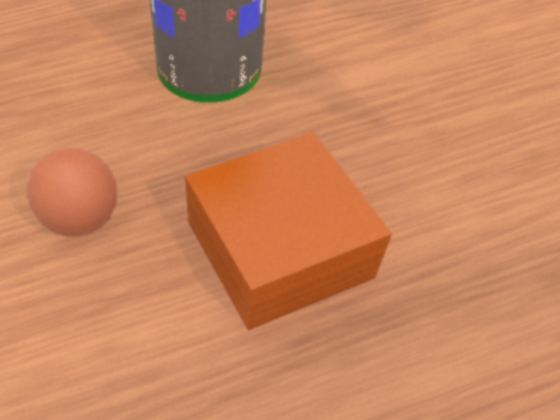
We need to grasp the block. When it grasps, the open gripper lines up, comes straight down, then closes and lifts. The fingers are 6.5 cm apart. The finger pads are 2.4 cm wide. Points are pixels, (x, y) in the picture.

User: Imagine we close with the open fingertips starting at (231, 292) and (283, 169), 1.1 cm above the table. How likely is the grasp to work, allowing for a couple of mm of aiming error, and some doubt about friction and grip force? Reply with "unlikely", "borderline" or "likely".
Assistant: unlikely
